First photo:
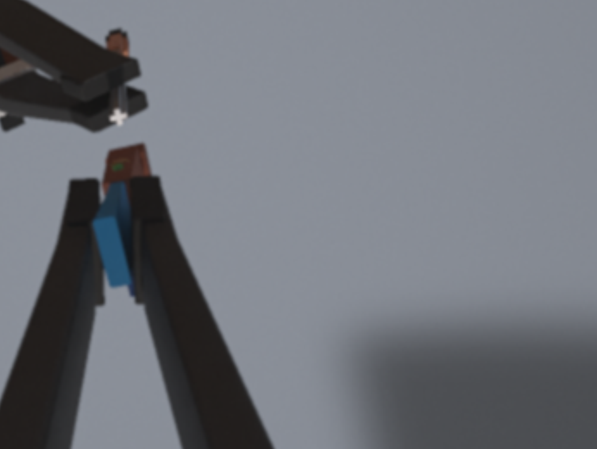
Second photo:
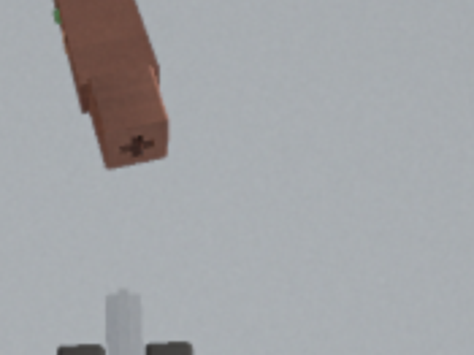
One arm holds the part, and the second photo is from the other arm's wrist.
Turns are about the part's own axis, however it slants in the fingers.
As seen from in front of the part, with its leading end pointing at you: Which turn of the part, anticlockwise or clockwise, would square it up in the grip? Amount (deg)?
Anticlockwise, 11°

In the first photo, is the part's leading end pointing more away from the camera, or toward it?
Away
